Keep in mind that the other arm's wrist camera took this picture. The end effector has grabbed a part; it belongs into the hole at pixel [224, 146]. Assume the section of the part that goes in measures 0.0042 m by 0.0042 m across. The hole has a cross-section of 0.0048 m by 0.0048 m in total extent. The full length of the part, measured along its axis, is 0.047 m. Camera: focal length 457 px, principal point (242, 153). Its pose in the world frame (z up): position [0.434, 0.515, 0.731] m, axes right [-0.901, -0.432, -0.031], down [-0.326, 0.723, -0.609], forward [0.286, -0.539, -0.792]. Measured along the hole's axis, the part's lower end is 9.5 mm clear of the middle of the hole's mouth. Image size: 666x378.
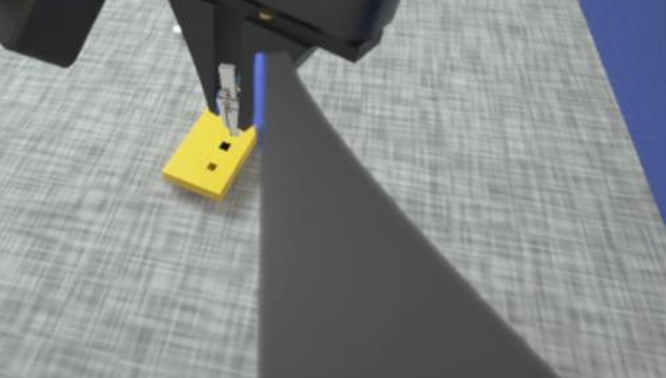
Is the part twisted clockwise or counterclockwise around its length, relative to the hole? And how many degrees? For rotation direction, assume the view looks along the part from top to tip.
Unclear from this view: probably between 3 degrees counterclockwise and 51 degrees counterclockwise. I'd look again from closer, or from another side.
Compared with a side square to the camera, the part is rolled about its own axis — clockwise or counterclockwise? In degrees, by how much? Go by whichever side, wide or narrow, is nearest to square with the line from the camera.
Hard to tell from this view: probably between 54 degrees clockwise and 6 degrees clockwise. I'd look again from closer, or from another side.
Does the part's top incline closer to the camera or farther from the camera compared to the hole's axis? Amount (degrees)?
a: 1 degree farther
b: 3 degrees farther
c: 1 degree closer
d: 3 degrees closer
d
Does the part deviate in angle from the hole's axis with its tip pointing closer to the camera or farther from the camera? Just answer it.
farther
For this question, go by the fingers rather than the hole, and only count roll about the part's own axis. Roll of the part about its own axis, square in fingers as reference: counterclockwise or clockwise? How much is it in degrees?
Unclear from this view: somewhere between 1 degree clockwise and 47 degrees counterclockwise. I'd look again from closer, or from another side.
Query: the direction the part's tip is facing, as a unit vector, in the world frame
[-0.01, -0.06, -1.00]
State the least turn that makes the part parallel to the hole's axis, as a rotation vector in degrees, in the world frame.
[4, 0, 0]
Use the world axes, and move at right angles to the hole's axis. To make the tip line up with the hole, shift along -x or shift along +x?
+x
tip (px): (235, 135)
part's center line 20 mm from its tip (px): (232, 109)
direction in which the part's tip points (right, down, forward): [0.06, 0.56, 0.82]
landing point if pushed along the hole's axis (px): (236, 146)
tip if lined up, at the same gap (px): (223, 134)
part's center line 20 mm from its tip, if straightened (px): (233, 107)
